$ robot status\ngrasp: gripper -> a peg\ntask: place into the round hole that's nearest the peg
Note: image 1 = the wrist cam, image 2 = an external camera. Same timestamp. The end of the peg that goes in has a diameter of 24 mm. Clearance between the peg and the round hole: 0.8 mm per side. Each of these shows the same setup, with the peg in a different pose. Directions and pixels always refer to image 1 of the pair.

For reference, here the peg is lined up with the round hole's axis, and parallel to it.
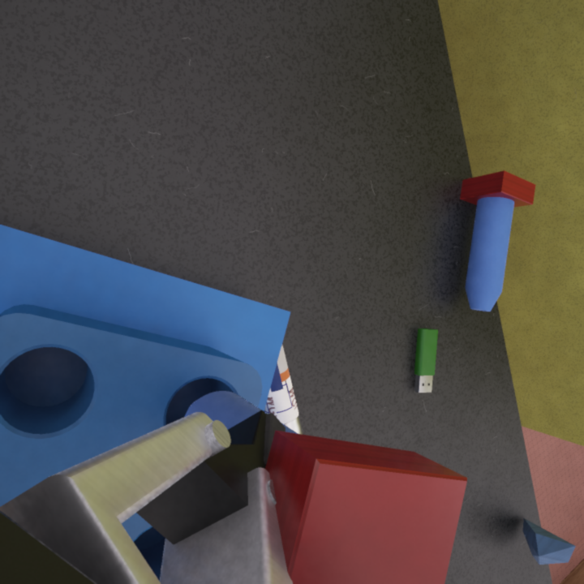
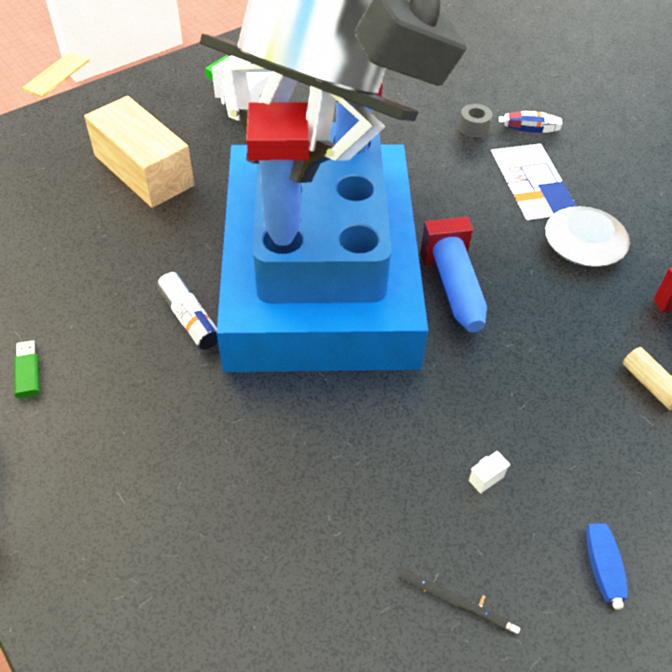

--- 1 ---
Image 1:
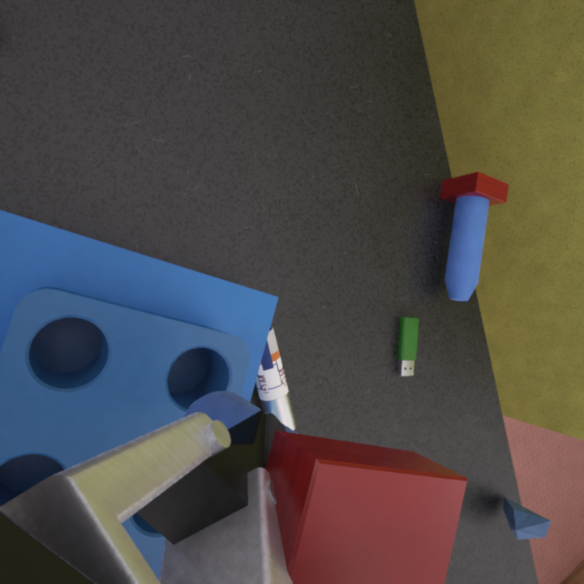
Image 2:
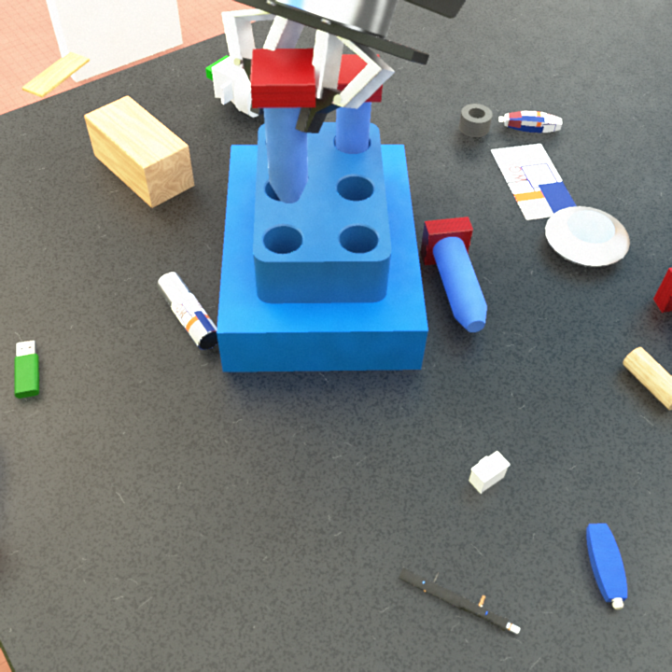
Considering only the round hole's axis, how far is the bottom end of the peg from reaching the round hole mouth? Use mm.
29.0 mm

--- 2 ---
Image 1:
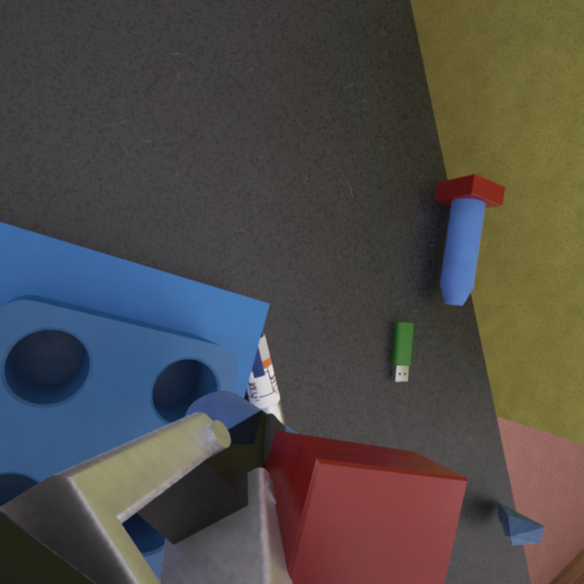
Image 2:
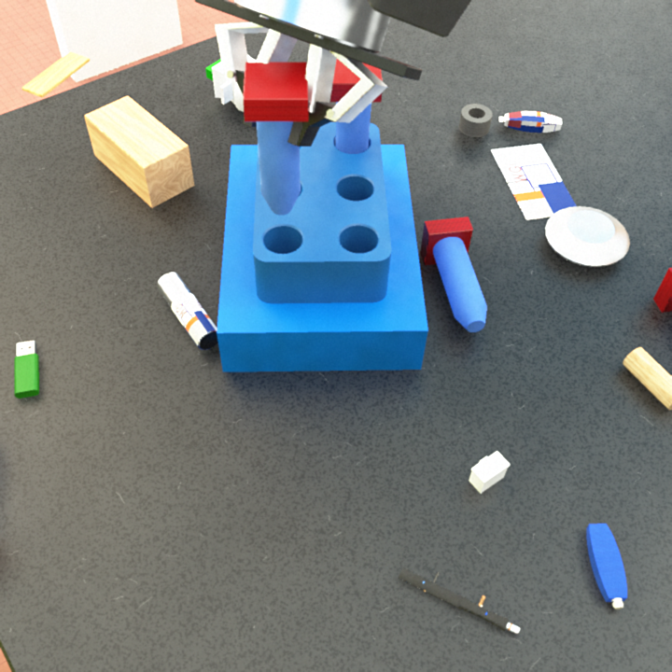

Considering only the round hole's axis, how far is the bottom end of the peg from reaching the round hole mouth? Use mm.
24.3 mm
